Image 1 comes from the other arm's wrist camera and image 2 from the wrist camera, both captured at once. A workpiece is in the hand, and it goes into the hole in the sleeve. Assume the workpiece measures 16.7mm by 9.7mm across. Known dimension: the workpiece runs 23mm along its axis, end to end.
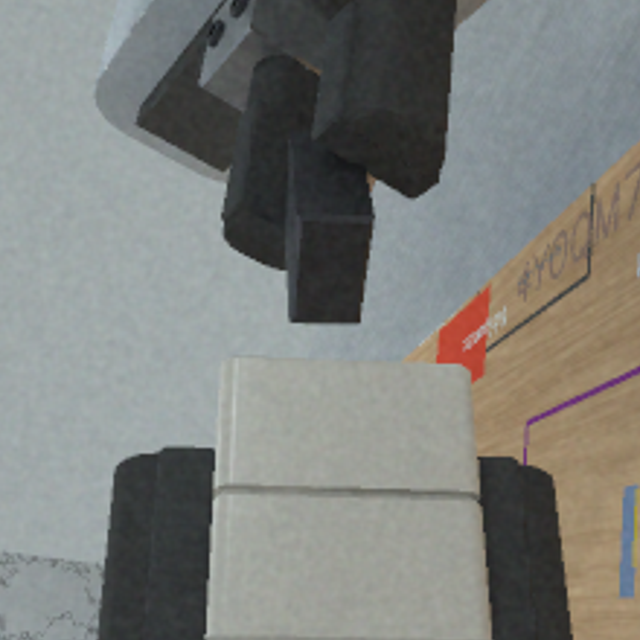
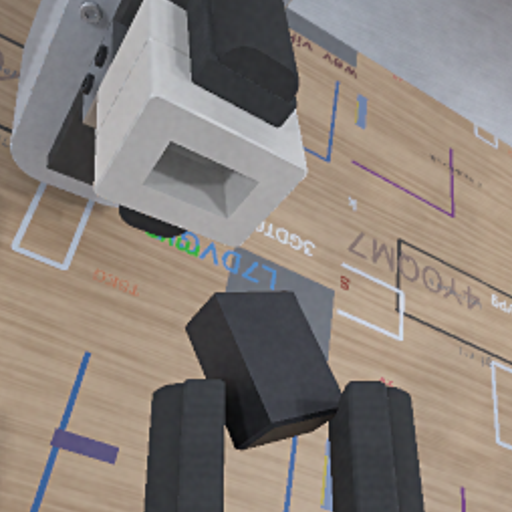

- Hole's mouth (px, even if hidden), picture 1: (333, 428)
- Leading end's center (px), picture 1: (330, 275)
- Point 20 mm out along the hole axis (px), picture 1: (332, 278)
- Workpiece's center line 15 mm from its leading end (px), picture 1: (323, 213)
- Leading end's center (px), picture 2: (238, 305)
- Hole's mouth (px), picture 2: (201, 183)
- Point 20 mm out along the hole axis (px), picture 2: (208, 272)
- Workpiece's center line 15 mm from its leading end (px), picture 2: (275, 386)
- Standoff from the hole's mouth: 25 mm
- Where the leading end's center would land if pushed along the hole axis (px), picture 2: (227, 195)
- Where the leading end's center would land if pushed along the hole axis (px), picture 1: (331, 449)

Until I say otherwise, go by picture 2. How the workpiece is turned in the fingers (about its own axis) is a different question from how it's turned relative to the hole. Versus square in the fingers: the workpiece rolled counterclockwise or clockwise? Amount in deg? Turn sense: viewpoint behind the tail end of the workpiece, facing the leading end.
34° clockwise

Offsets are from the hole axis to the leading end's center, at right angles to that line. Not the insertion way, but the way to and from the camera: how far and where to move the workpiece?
3 mm closer to the camera

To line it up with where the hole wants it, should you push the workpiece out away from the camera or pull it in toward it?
Pull in

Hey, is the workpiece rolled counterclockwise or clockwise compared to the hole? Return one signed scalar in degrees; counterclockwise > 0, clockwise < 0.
1

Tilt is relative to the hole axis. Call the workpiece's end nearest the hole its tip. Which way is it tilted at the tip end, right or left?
left

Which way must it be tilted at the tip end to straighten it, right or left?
right

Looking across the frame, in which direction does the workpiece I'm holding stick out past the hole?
To the right.

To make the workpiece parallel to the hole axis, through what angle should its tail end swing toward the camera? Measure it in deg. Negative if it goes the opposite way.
10

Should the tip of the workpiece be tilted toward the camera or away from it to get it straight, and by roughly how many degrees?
Away from the camera, 10°

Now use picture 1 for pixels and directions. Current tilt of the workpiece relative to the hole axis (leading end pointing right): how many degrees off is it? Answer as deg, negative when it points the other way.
4

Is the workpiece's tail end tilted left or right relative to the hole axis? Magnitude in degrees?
4° left
